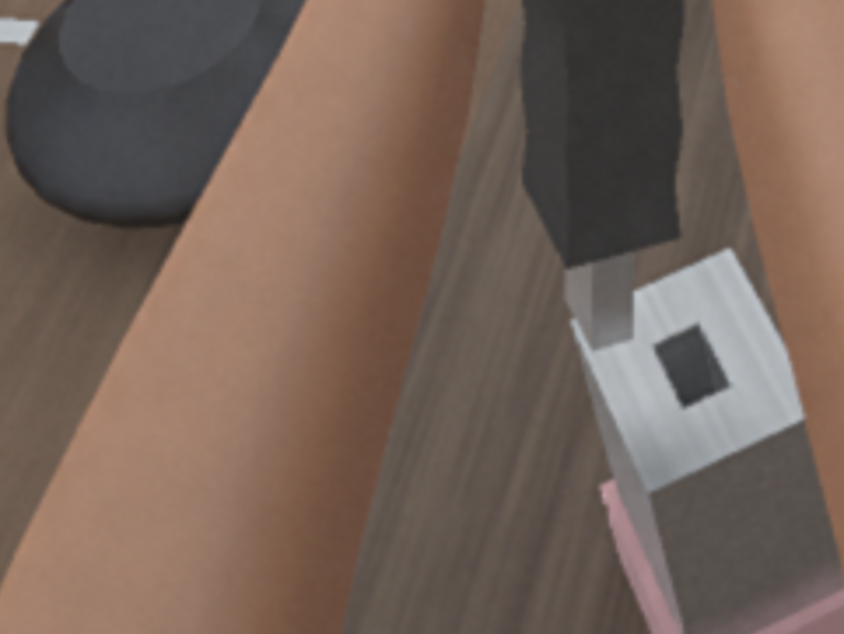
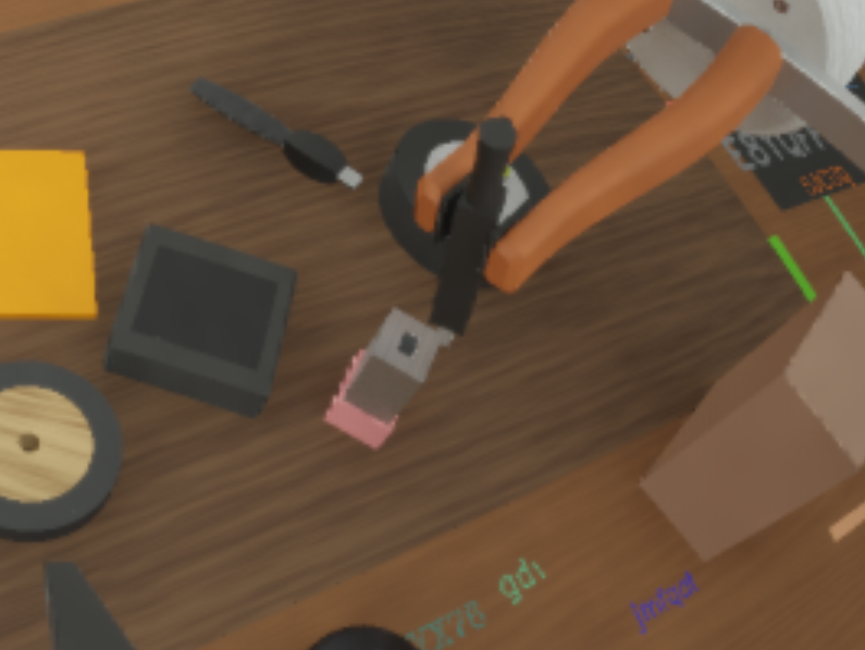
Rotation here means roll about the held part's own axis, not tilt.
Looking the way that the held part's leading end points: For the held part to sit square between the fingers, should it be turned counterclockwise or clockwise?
Clockwise

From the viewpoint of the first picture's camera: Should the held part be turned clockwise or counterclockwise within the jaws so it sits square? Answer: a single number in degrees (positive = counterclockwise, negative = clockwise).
-21

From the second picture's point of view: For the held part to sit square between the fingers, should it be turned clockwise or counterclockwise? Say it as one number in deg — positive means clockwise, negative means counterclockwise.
+21

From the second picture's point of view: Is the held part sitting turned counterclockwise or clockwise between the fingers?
Counterclockwise
